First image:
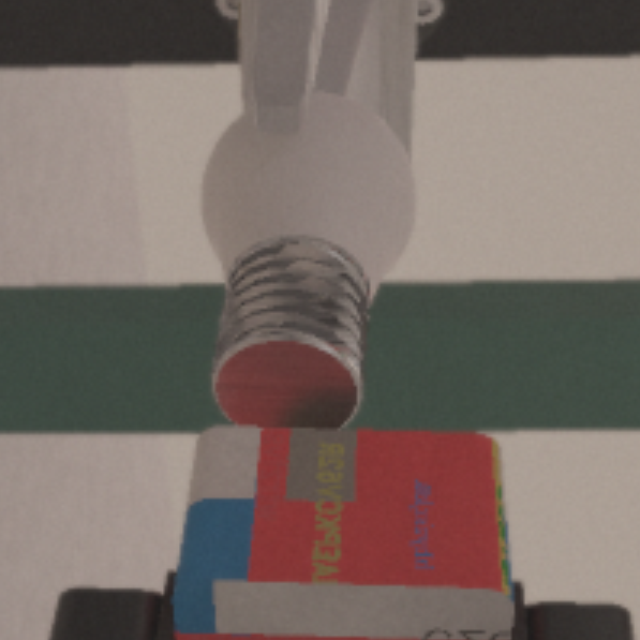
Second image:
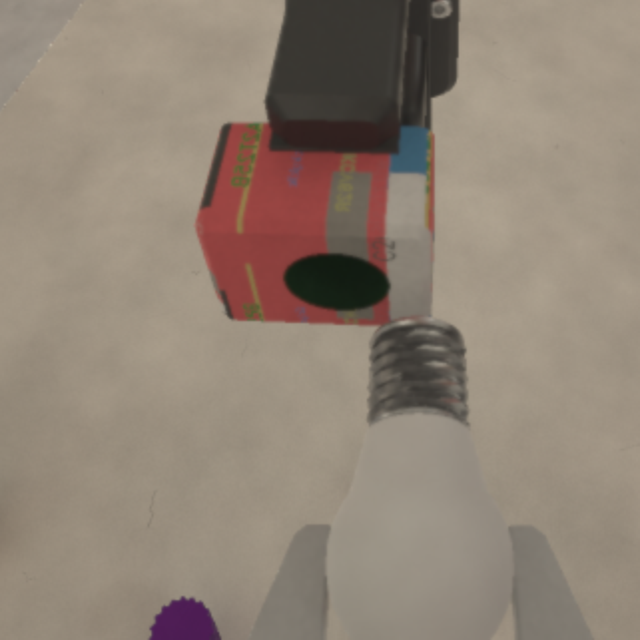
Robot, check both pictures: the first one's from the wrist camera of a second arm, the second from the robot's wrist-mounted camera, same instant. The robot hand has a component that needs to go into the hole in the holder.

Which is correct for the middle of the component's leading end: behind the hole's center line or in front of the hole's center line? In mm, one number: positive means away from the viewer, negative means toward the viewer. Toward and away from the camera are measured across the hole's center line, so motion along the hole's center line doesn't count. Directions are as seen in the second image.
4.0
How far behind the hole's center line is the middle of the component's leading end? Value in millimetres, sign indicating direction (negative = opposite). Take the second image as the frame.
4.0
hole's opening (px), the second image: [336, 283]
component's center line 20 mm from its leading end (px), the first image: [305, 231]
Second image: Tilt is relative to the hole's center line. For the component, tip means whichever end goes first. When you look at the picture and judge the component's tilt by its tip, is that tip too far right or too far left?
The tip is too far left.
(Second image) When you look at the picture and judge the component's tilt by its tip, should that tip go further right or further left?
The tip should go further right.
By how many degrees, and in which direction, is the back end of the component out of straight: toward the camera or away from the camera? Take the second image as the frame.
2°, toward the camera
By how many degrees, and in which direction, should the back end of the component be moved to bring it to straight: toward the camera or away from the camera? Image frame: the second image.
2°, away from the camera
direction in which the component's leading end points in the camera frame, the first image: [-0.06, 0.68, -0.73]
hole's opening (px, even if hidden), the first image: [347, 528]
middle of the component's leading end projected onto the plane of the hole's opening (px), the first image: [283, 432]
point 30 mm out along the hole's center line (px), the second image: [304, 551]
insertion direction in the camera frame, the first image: [-0.04, 0.64, -0.77]
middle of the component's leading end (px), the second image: [417, 339]
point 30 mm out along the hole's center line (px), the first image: [355, 295]
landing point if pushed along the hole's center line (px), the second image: [418, 307]
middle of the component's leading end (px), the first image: [286, 393]
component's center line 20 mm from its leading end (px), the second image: [419, 513]
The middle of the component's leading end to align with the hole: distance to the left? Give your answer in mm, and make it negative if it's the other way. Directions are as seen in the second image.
10.5
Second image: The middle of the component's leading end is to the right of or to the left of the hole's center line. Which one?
right
